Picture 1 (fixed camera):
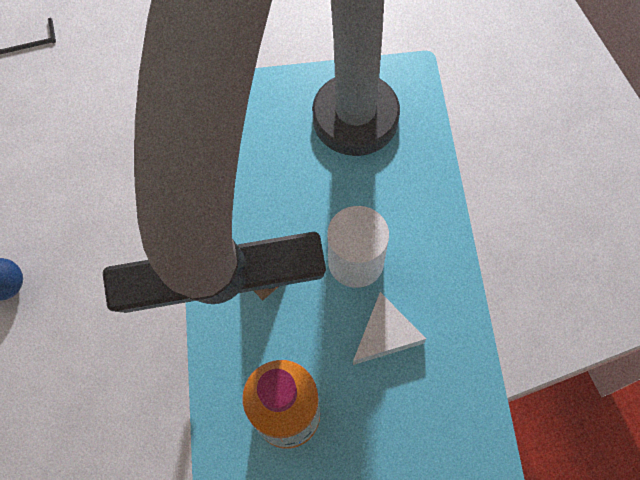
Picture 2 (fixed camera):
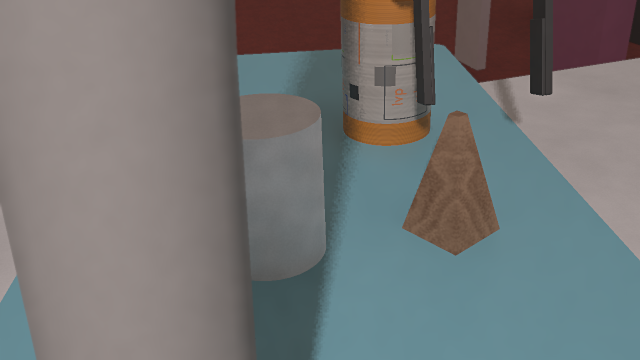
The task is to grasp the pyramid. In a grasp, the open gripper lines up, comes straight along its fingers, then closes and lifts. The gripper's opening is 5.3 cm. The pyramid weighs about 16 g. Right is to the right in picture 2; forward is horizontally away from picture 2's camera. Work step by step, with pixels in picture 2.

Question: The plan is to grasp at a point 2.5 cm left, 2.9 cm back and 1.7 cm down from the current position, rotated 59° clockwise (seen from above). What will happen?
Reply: Open fingertips: [400, 141] and [487, 177]
Their height above the table: 3.9 cm
Way in: clear.
The fingers overlap it by 2.3 cm from their tips.
Width at the pads: 1.5 cm
Once gripped, the pads press on it about 15° from head-on.
Weight: about 16 g
Center of mass: [452, 196]
The pads can hold that.
Answer: It's held firmly, and lifts cleanly.
